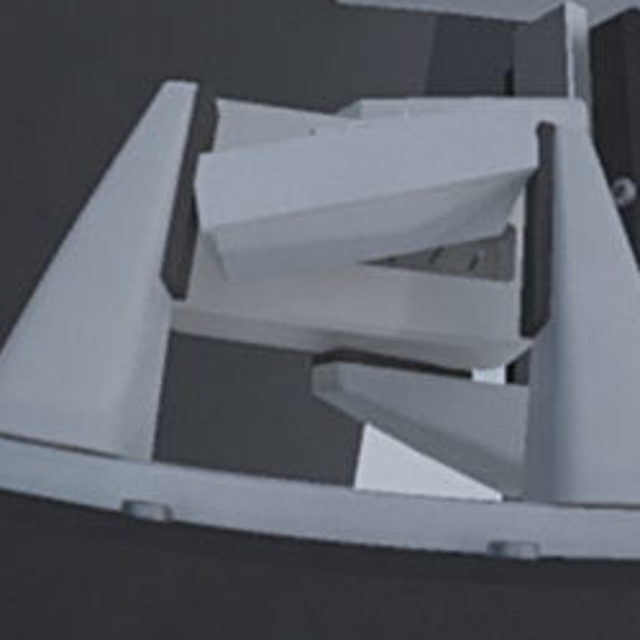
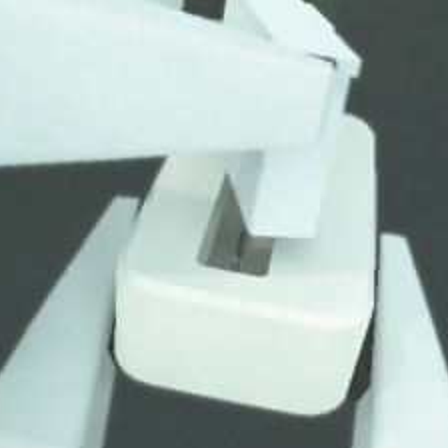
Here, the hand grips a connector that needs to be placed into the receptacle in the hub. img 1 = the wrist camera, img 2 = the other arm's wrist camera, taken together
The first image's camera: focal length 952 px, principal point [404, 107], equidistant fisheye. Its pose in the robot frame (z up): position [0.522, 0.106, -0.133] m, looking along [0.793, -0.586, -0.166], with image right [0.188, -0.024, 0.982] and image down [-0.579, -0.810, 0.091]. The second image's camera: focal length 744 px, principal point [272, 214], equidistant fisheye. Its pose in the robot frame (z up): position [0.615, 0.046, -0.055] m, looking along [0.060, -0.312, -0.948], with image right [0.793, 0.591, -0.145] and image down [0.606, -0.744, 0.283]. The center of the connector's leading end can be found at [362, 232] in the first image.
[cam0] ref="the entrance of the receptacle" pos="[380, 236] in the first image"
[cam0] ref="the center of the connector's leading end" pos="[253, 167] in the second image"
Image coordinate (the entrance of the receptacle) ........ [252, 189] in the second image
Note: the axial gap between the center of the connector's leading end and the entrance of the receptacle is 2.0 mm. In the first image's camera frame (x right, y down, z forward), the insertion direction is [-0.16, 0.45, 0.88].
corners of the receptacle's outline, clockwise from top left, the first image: [245, 186], [517, 224], [514, 283], [235, 246]
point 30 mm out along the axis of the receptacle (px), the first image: [415, 149]
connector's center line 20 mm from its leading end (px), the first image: [367, 174]
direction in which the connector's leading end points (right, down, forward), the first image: [-0.07, 0.47, 0.88]
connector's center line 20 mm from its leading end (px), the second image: [277, 36]
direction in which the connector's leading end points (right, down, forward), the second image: [-0.17, 0.87, 0.47]
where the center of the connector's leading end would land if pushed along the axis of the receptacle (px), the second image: [251, 179]
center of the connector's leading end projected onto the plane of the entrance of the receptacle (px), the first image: [360, 237]
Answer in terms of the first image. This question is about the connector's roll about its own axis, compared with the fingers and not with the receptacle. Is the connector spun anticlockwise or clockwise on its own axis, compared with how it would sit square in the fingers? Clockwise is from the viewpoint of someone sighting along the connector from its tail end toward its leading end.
anticlockwise
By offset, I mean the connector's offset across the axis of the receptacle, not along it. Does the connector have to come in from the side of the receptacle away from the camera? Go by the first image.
No
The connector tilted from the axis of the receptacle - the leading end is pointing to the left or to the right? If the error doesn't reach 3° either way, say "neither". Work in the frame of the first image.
right
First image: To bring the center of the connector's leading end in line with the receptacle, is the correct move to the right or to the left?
right
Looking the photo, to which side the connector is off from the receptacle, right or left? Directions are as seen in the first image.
Left
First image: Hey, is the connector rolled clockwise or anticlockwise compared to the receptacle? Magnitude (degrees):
anticlockwise, 17.9°
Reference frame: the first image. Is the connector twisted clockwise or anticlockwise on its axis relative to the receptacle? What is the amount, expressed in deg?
anticlockwise, 17.9°
